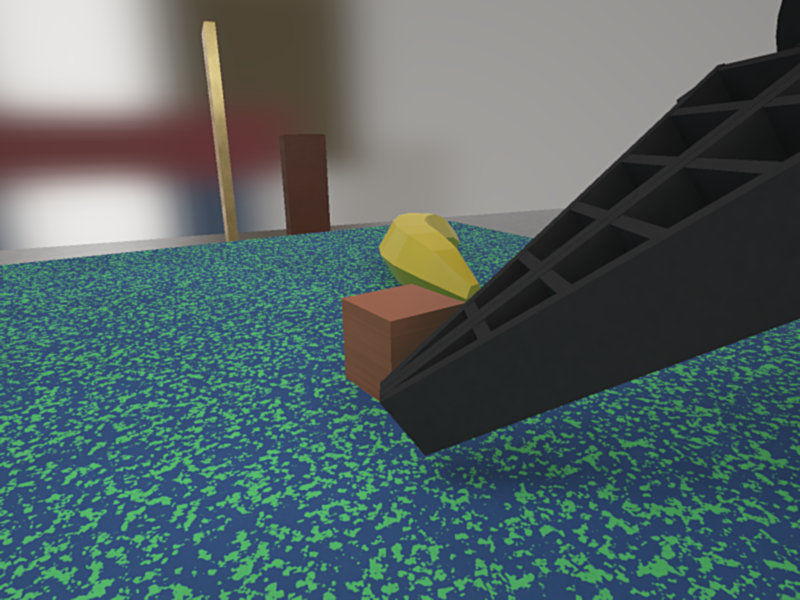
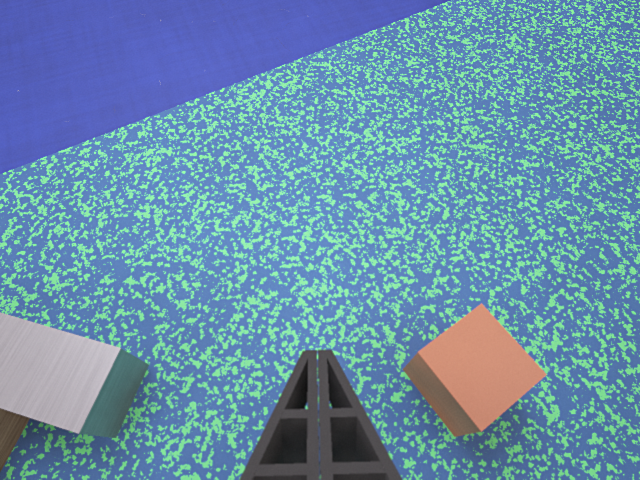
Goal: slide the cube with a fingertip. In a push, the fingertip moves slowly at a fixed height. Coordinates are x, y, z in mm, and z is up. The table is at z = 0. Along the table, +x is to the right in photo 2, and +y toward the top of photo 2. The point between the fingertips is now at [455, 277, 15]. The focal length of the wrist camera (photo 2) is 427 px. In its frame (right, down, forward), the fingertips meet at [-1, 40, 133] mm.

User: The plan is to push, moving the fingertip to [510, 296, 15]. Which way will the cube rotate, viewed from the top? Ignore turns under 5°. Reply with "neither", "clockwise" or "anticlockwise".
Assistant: clockwise

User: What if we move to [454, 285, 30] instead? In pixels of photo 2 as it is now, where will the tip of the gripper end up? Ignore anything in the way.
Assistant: [313, 329]
